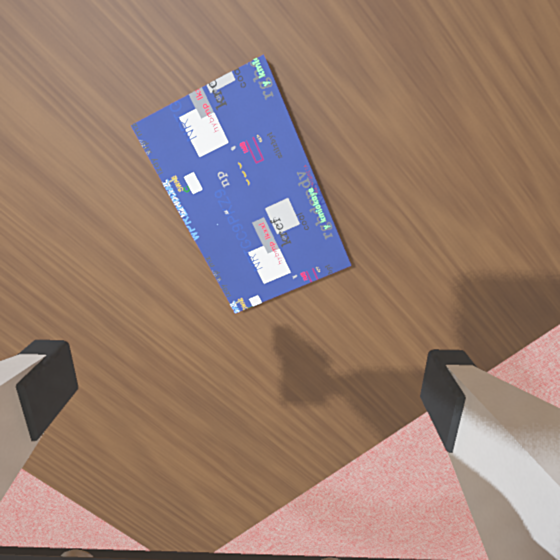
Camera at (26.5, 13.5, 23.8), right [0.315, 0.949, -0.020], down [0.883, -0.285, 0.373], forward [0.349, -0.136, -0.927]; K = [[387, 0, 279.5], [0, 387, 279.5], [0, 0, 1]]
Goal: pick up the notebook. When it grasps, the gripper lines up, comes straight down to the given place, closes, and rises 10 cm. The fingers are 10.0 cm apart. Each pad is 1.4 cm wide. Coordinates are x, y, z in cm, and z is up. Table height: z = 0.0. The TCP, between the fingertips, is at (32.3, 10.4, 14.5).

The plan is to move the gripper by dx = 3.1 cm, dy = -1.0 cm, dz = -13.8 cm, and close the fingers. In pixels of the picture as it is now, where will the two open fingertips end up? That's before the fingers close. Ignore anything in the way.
(193, 285) and (347, 288)

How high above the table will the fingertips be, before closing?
0.7 cm

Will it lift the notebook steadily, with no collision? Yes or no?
No

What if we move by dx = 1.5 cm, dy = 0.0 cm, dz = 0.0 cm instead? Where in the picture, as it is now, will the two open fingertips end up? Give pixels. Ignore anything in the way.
(98, 404) and (431, 413)

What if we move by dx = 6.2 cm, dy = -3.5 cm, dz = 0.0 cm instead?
(76, 530) and (358, 538)

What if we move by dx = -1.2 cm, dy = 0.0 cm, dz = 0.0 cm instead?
(52, 329) and (414, 337)

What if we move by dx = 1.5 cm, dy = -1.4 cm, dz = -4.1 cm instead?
(114, 345) and (361, 351)

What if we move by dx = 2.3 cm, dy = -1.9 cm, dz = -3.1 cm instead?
(102, 379) and (359, 385)

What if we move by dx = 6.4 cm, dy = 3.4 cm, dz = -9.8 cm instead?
(271, 341) and (447, 346)

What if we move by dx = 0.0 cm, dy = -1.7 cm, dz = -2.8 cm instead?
(73, 333) and (351, 339)

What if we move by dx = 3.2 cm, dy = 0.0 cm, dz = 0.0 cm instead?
(126, 447) and (442, 456)
